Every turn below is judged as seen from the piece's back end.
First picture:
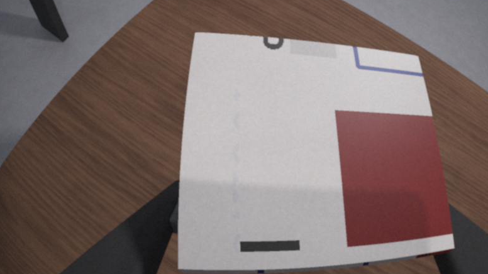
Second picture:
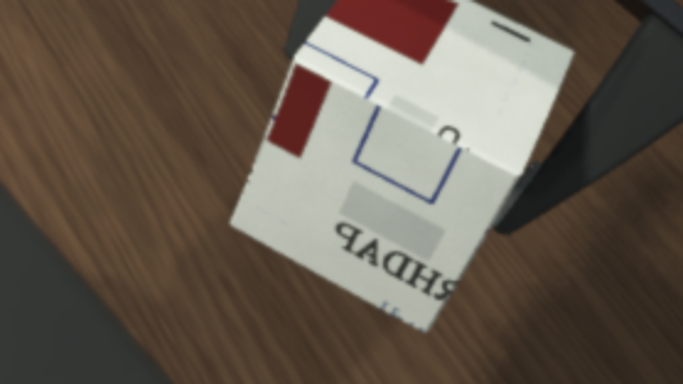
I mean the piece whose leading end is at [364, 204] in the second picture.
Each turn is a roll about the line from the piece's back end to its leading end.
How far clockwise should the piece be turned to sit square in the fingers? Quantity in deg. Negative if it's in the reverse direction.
-13
